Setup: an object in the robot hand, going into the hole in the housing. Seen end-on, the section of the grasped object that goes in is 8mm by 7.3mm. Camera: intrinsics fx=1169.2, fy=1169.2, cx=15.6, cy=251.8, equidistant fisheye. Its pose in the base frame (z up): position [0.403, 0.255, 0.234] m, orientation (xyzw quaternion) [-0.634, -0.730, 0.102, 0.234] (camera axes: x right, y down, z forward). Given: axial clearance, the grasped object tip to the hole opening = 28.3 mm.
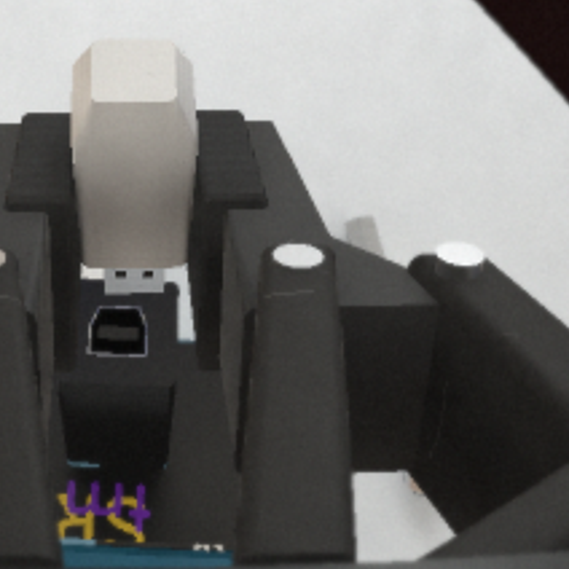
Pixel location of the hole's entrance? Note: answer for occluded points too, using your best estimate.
(118, 330)

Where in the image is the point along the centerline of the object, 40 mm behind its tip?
(133, 96)

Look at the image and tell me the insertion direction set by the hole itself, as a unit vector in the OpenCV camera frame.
[0.08, 0.48, 0.87]

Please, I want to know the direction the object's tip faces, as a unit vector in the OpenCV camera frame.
[0.09, 0.48, 0.88]

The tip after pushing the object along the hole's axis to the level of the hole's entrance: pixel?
(132, 353)

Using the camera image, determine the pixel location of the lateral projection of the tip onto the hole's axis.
(117, 244)

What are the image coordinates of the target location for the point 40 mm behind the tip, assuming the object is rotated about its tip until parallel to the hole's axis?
(134, 95)

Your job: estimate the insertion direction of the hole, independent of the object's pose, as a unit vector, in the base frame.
[0.00, 0.30, -0.96]

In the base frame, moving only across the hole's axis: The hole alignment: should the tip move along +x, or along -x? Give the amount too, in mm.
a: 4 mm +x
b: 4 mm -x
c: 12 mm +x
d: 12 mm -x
b

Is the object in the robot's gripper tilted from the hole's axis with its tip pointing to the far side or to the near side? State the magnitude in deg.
0 degrees

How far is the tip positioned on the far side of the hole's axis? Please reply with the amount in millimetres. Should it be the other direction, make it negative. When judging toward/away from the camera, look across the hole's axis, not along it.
-4

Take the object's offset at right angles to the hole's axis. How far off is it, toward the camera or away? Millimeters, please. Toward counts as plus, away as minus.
+4 mm

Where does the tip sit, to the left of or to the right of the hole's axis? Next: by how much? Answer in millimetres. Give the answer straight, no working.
right, 2 mm

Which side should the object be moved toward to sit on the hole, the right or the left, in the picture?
left
